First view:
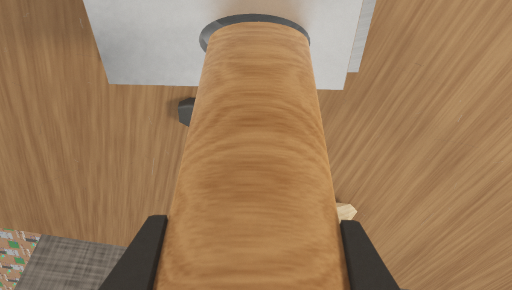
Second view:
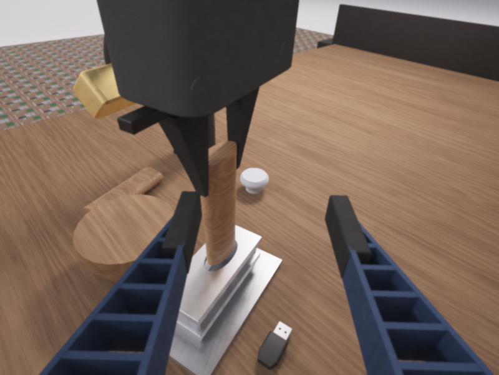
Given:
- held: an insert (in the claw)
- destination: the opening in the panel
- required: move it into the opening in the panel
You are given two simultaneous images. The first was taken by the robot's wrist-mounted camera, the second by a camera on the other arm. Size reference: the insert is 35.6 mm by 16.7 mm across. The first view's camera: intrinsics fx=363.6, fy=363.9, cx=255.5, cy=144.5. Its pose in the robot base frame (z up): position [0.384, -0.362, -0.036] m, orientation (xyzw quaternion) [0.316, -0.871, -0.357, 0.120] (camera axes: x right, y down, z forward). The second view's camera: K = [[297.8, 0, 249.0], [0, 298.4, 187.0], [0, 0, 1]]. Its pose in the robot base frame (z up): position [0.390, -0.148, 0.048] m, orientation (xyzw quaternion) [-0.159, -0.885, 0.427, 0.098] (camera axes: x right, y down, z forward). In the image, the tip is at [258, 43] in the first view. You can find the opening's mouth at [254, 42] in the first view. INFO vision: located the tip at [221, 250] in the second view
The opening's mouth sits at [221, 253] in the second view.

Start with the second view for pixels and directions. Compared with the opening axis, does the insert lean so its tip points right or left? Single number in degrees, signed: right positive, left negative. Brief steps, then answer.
Tip at [221, 250]
50 mm back along its center line: [220, 207]
If it were straight, that would be at [220, 206]
The difference has a component of 0.1 px right
At about 1.32 px/mm, that's 0.1 / 1.32 = 0.1 mm
Its rear end leans asin(0.1 / 50) = 0° that way
So: 0
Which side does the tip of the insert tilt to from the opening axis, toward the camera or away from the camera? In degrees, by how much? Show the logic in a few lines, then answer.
If it were straight, the insert would be seen about 40° from end-on
It's seen about 40° from end-on
Its rear end leans 40 - 40 = 0°
So: 0 deg
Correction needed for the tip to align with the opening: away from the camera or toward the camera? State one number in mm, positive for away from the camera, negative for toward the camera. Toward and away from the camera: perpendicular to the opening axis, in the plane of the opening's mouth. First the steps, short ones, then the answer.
The second view: tip at [221, 250], opening at [221, 253]
The first view: tip at [258, 43], opening at [254, 42]
Let g be the gap along the axis, d the offset away from the second view's camera, and s the offset to the right in the second view
s ≈ 0.1 mm
In the second view it looks 3.0 mm out along the axis: 0.63 g + 0.77 d = 3.0
In the first view it looks 0.5 mm out along the axis: 0.48 g - 0.53 d + 0.7 s = 0.5
Solving: g = 2.7 mm, d = 1.7 mm
So: -1.7
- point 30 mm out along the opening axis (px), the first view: [252, 91]
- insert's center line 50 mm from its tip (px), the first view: [256, 141]
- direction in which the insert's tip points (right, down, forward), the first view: [0.02, -0.70, 0.71]
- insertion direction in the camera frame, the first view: [0.02, -0.70, 0.72]
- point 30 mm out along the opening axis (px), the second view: [220, 229]
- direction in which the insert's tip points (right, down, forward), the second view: [-0.04, 0.79, 0.62]
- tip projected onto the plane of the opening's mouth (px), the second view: [221, 252]
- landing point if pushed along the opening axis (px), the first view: [258, 40]
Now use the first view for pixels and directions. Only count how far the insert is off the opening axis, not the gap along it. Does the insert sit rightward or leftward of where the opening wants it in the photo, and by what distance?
Rightward, 1.4 mm
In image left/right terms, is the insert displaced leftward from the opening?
No
